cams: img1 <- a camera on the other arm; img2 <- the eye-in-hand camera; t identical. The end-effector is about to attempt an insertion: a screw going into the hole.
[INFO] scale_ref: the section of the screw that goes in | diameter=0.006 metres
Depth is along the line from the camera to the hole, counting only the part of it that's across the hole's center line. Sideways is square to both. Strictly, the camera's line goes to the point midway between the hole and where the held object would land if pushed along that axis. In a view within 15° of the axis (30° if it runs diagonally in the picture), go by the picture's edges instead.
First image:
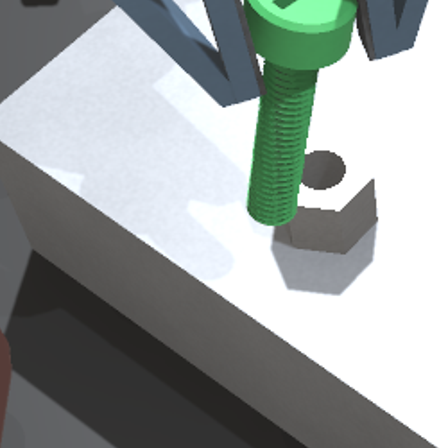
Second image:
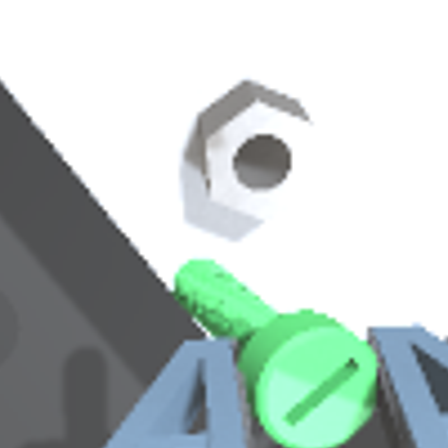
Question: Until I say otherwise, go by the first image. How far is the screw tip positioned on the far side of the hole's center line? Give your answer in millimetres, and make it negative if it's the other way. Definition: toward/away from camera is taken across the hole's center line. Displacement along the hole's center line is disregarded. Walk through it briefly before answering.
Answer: The first image: tip at (270, 208), hole at (321, 169)
The second image: tip at (197, 283), hole at (262, 162)
Let g be the gap along the axis, d the offset away from the first image's camera, and s the offset to the right in the first image
s ≈ -6.8 mm
In the first image it looks -3.8 mm out along the axis: 0.61 g + 0.8 d + 0.02 s = -3.8
In the second image it looks 8.4 mm out along the axis: 0.32 g - 0.82 d + 0.48 s = 8.4
Solving: g = 8.4 mm, d = -11.0 mm
Answer: -11.0
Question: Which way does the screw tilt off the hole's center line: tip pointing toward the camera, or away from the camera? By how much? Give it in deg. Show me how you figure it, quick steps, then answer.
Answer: If it were straight, the screw would be seen about 36° from end-on
It's seen about 42° from end-on
Its tail end leans 42 - 36 = 6° away from the camera, so its tip points toward the camera
Answer: Toward, 6°
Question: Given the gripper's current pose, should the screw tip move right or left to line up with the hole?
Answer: Right
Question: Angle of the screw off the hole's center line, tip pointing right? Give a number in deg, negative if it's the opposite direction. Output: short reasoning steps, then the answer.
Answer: Tip at (270, 208)
30 mm back along its center line: (299, 13)
If it were straight, that would be at (236, 34)
The difference has a component of 65.1 px right
At about 9.87 px/mm, that's 65.1 / 9.87 = 6.6 mm
Its tail end leans asin(6.6 / 30) = 13° that way, so its tip points left
Answer: -13
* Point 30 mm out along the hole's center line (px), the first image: (297, 3)
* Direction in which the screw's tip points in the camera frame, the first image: [-0.23, 0.56, 0.80]
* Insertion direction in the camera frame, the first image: [-0.03, 0.47, 0.88]
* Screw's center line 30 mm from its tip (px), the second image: (307, 380)
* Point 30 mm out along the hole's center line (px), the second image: (307, 259)
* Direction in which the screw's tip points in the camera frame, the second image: [-0.27, -0.35, 0.90]
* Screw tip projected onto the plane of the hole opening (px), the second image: (190, 255)
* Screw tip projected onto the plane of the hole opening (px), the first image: (278, 248)
